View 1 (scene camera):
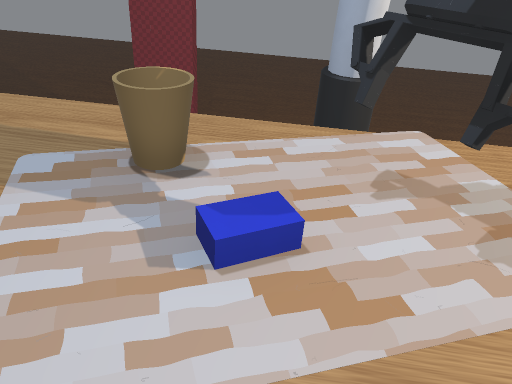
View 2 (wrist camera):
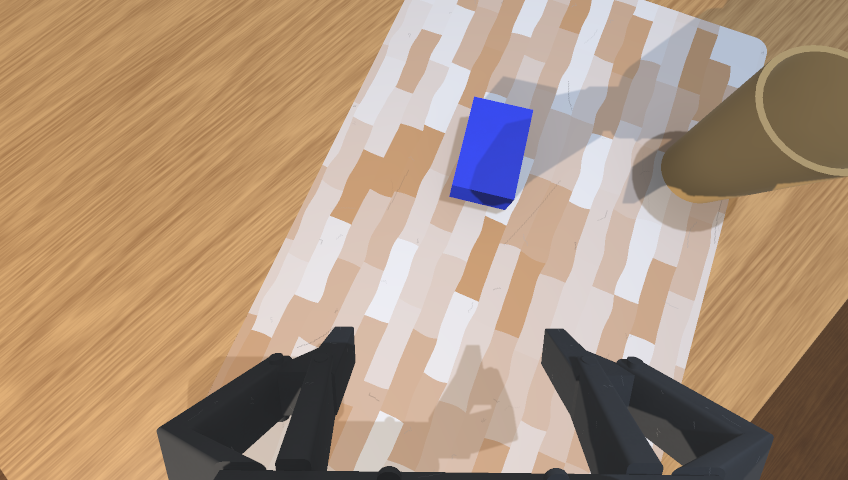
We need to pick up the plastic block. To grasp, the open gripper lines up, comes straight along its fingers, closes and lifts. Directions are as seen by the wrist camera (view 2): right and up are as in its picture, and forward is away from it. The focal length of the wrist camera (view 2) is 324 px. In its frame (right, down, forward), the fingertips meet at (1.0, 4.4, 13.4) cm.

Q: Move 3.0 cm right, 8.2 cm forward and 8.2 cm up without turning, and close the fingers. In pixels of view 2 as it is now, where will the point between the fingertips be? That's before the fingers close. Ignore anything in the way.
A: (484, 183)

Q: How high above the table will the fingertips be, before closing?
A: 1.0 cm

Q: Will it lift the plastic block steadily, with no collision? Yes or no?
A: Yes
